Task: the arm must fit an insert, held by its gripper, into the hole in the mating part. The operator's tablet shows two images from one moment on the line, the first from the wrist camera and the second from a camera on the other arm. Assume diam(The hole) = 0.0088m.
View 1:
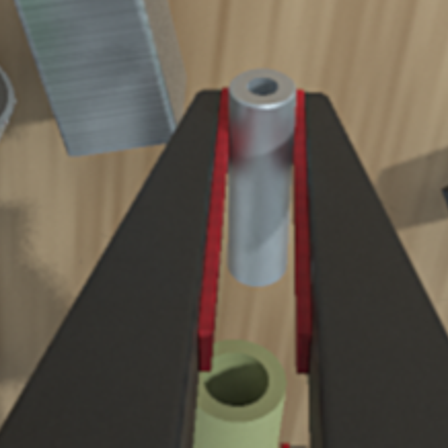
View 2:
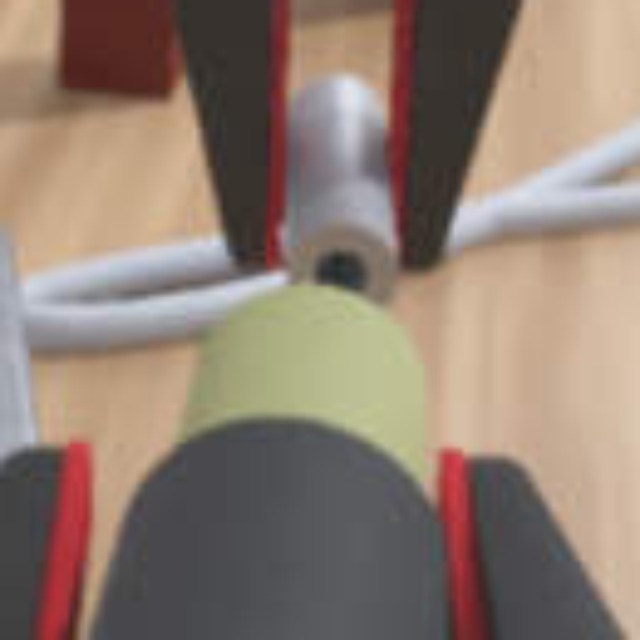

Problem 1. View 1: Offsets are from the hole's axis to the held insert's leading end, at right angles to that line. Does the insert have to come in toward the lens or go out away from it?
in
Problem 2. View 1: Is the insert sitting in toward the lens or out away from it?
out
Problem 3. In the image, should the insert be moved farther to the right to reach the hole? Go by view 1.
No
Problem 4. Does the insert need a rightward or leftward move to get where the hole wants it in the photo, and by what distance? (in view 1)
Leftward, 0.9 mm
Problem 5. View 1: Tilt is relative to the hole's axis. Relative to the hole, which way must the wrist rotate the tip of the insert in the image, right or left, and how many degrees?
Left, 4 degrees
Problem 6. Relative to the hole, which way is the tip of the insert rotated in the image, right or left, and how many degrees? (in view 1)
Right, 4 degrees
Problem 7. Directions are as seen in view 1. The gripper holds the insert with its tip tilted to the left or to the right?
The tip is tilted to the right.
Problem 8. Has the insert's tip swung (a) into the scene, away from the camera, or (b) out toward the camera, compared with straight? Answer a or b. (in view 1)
a
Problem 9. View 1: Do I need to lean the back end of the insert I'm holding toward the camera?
No.
